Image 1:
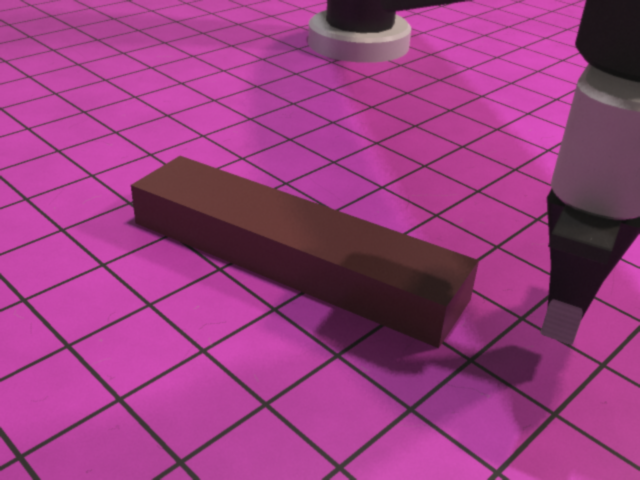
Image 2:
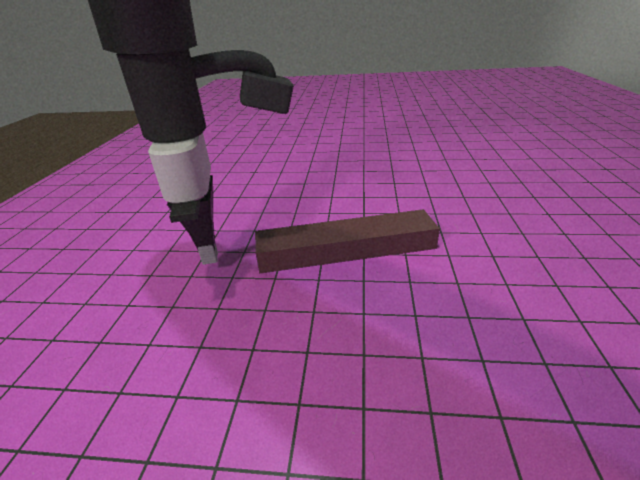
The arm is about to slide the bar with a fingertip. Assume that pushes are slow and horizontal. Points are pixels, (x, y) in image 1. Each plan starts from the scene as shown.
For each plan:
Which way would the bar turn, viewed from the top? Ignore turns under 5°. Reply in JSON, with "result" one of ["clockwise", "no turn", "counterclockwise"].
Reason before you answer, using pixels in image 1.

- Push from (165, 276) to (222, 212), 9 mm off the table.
Center of mass: (293, 240)
Looking along the push, its line passes 46 mm left of the center of mass.
Pushing on the left turns it clockwise.
Answer: {"result": "clockwise"}

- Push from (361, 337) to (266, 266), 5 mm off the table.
Center of mass: (293, 240)
Looking along the push, its line passes 19 mm left of the center of mass.
The fingertip meets that side 73° from head-on, so it slides along it, and the force ends up near the center of mass.
Answer: {"result": "no turn"}

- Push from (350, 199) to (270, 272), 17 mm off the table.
Center of mass: (293, 240)
Looking along the push, its line passes 9 mm left of the center of mass.
Pushing on the left turns it clockwise.
Answer: {"result": "clockwise"}

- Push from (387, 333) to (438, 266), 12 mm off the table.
Center of mass: (293, 240)
Looking along the push, its line passes 70 mm right of the center of mass.
Pushing on the right turns it counterclockwise.
Answer: {"result": "counterclockwise"}

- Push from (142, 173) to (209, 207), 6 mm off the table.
Center of mass: (293, 240)
The line of the push goes through the center of mass.
That leaves almost no lever to turn it.
Answer: {"result": "no turn"}

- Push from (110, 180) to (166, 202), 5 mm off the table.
Center of mass: (293, 240)
The line of the push goes through the center of mass.
That leaves almost no lever to turn it.
Answer: {"result": "no turn"}
